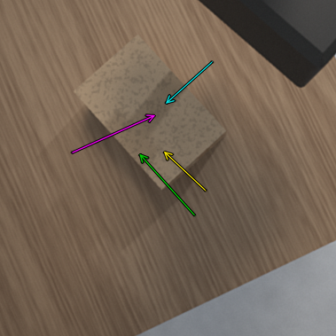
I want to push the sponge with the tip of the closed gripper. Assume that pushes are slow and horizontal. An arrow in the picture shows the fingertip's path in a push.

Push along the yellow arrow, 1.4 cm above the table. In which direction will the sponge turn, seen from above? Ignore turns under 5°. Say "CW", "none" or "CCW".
CW
